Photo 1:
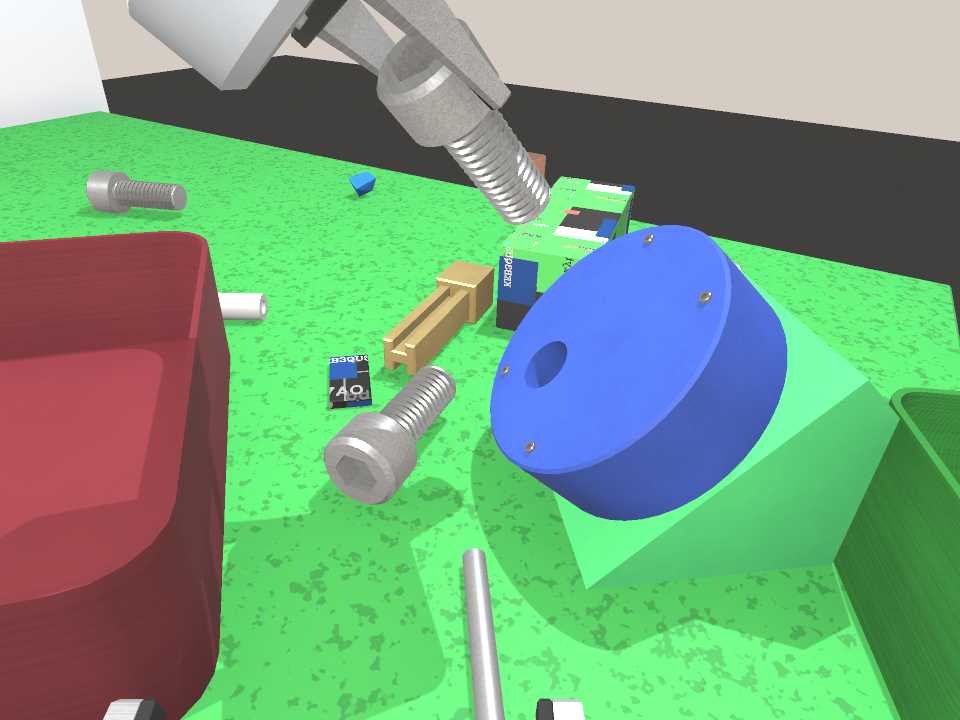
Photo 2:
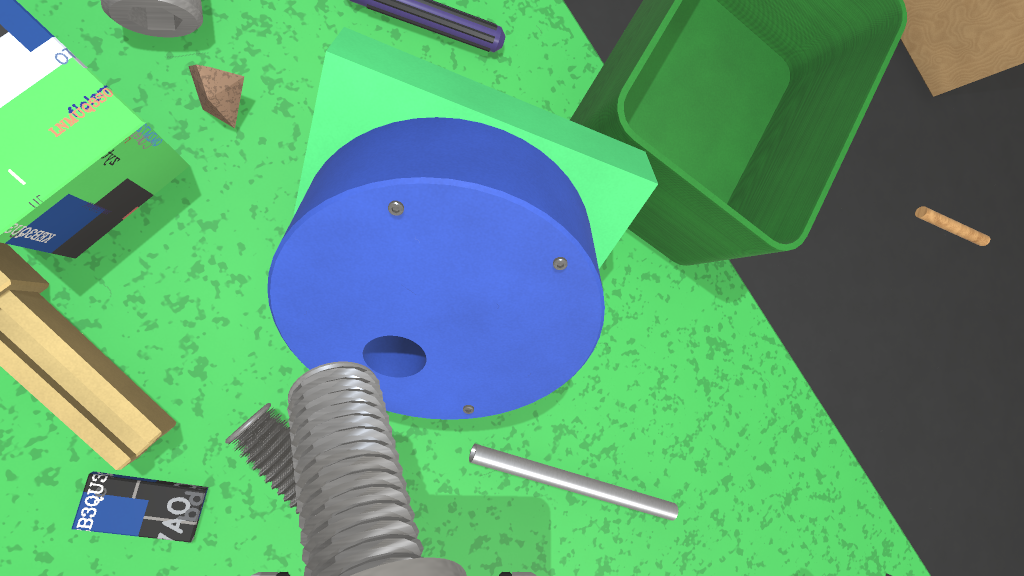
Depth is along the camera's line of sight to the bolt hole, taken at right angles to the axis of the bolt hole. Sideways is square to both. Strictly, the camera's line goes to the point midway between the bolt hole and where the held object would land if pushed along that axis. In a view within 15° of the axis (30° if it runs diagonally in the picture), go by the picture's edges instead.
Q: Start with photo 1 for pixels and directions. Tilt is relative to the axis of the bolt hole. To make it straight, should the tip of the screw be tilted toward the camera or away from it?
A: The tip should be tilted 21° toward the camera.
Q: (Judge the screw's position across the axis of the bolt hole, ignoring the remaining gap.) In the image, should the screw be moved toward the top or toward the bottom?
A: Bottom
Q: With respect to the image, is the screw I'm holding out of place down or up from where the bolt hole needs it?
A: up
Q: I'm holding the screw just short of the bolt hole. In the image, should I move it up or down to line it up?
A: down
